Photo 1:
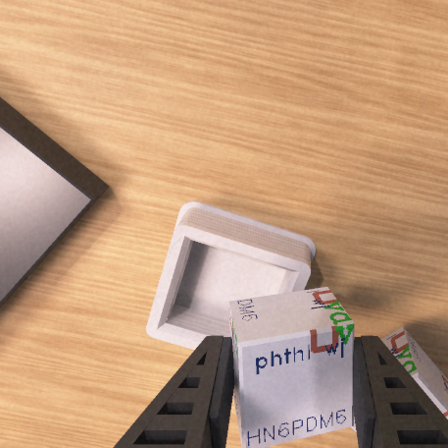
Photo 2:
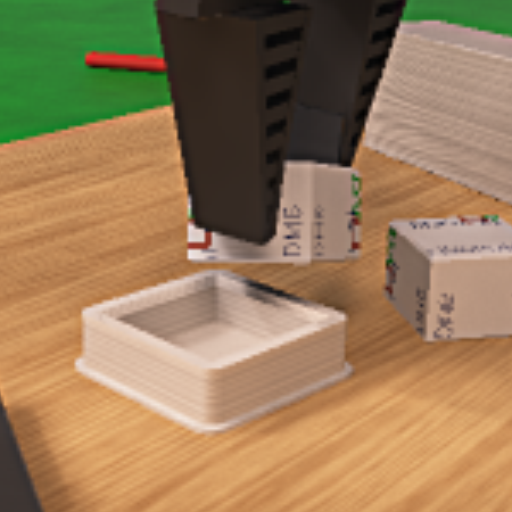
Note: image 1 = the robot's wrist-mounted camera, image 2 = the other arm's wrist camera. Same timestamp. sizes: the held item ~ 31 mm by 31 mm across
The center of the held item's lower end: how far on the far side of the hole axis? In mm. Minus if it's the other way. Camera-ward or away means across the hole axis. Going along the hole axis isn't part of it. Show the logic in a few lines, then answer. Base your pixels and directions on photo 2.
Photo 2: leading end at [275, 261], hole at [214, 313]
Photo 1: leading end at [280, 338], hole at [225, 301]
Let g be the gap along the axis, d the offset away from photo 2's camera, and s the offset to the right in photo 2
s ≈ 14.2 mm
In photo 2 it looks 12.6 mm out along the axis: 0.93 g + 0.38 d - 0.01 s = 12.6
In photo 1 it looks 6.6 mm out along the axis: 0.63 g - 0.51 d + 0.59 s = 6.6
Solving: g = 8.2 mm, d = 13.6 mm
=> 13.6
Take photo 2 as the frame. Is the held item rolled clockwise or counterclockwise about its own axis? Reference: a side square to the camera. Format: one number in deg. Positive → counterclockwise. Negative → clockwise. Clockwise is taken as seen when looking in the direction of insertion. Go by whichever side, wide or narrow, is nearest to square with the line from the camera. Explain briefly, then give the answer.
Across its leading end, its midline runs from [221, 261] to [333, 262]
Square to the camera, that would run from [214, 261] to [337, 262]
So it's rolled about 24° clockwise
=> -24
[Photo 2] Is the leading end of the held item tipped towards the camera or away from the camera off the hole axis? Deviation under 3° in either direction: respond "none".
towards
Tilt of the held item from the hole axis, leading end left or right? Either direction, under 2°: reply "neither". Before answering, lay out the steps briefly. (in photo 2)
Leading end at [275, 261]
10 mm back along its center line: [275, 220]
If it were straight, that would be at [277, 222]
The difference has a component of 0.9 px left
At about 4.21 px/mm, that's 0.9 / 4.21 = 0.2 mm
Its rear end leans asin(0.2 / 10) = 1° that way, so its leading end points right
=> neither
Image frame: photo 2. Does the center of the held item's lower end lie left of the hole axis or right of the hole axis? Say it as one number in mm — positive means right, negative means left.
14.2
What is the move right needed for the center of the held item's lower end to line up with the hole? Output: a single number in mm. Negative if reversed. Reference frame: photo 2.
-14.2
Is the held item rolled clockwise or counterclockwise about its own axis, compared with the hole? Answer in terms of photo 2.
counterclockwise
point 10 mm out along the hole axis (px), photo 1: [220, 323]
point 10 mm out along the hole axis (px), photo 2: [214, 273]
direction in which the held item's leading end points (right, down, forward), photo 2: [0.00, 1.00, 0.00]
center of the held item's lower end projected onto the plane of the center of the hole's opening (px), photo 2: [274, 294]
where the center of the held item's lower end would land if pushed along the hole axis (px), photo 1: [281, 320]
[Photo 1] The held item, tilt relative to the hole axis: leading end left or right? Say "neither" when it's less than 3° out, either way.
left
